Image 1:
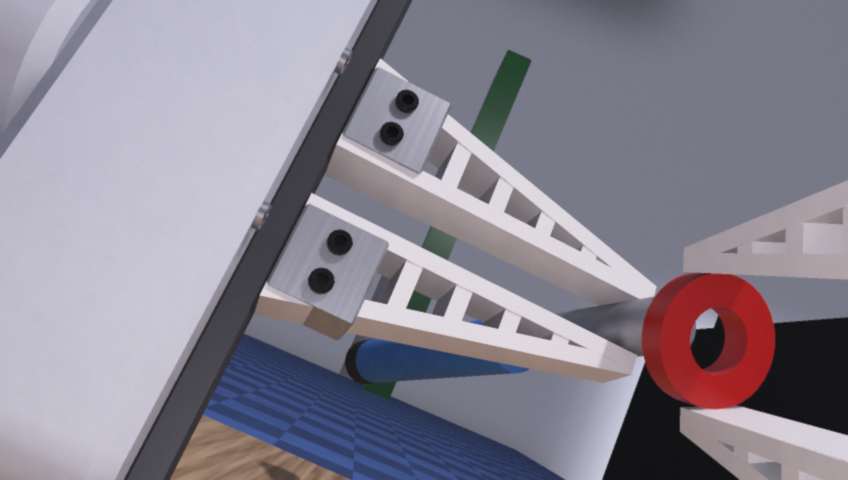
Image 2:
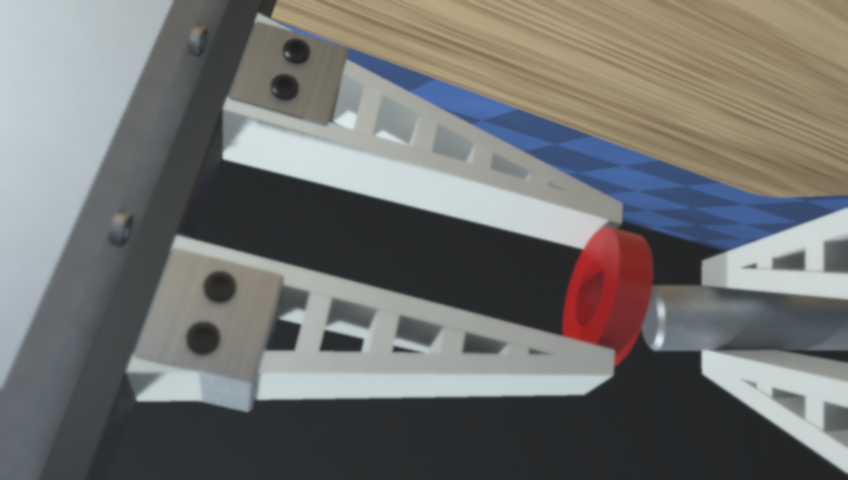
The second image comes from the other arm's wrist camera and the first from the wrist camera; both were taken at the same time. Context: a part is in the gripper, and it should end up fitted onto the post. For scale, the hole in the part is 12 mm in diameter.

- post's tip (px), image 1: [677, 322]
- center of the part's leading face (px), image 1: [697, 337]
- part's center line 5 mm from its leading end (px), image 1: [715, 340]
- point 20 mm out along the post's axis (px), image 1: [768, 311]
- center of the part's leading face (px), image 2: [621, 301]
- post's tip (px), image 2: [649, 317]
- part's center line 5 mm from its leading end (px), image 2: [594, 294]
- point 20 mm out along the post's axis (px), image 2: [534, 318]
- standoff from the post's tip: 4.5 mm
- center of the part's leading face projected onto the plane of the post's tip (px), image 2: [647, 301]
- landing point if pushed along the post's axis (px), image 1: [678, 339]

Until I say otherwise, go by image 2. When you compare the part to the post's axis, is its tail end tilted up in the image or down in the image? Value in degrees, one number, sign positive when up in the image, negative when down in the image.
14

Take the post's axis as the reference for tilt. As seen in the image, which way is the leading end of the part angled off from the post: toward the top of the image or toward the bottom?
bottom

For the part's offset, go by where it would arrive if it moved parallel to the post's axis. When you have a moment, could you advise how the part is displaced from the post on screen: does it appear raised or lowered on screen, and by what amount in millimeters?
Raised, 2.9 mm

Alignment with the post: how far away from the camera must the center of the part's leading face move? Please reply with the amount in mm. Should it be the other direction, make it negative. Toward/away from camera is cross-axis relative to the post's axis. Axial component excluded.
-1.0

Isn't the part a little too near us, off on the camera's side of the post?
No

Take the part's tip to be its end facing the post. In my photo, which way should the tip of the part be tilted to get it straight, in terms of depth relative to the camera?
Toward the camera

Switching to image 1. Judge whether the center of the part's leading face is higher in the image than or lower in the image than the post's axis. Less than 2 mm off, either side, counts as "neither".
lower

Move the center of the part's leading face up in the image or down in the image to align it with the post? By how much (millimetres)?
up, 3.0 mm
